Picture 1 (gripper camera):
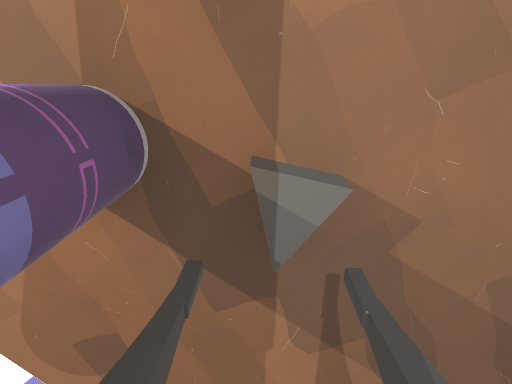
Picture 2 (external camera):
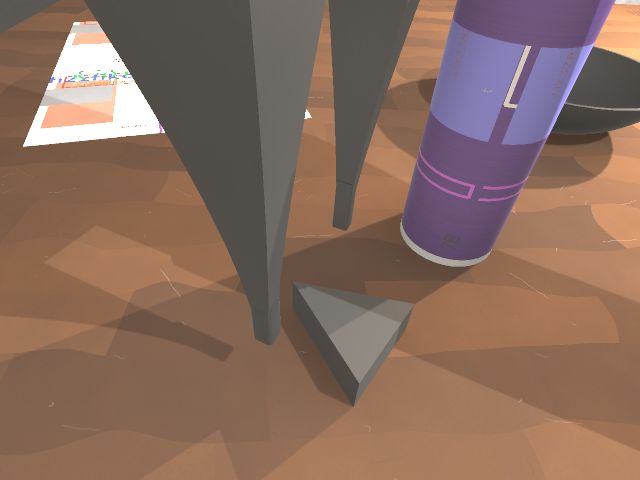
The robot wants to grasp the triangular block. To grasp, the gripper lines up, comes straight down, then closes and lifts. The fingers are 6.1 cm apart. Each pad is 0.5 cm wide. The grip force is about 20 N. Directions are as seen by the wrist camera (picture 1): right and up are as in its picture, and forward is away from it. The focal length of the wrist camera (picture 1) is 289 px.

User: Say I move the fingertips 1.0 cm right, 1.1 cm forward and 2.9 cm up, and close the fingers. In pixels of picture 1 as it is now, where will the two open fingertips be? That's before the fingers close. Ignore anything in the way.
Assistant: (228, 200) and (357, 206)

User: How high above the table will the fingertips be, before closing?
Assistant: 0.8 cm

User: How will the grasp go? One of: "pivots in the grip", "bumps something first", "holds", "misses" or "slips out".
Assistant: holds

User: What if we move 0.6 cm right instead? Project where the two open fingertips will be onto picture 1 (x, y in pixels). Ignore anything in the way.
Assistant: (217, 267) and (358, 274)

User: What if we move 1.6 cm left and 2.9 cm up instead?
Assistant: (165, 202) and (305, 208)
